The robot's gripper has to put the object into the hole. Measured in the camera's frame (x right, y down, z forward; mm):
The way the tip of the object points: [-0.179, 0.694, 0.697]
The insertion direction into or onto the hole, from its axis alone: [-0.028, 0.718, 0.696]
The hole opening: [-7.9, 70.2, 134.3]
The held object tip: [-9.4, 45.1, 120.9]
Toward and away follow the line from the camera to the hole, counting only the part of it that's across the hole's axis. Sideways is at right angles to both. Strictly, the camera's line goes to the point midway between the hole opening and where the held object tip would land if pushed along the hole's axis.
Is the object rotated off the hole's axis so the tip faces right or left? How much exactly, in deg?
9° left

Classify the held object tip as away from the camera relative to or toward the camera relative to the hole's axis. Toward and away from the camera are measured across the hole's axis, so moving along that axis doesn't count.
Away

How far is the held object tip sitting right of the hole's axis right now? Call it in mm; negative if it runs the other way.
-1.5

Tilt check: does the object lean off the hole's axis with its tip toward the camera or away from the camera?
Away
